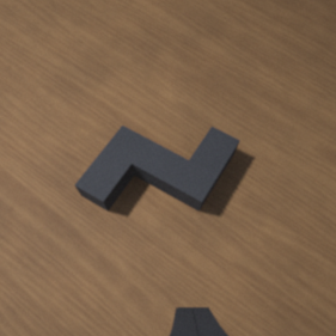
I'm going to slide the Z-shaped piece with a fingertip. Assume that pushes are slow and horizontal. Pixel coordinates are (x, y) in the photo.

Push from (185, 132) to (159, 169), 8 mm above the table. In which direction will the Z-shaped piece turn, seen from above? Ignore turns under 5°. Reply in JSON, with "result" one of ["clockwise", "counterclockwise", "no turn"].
{"result": "no turn"}
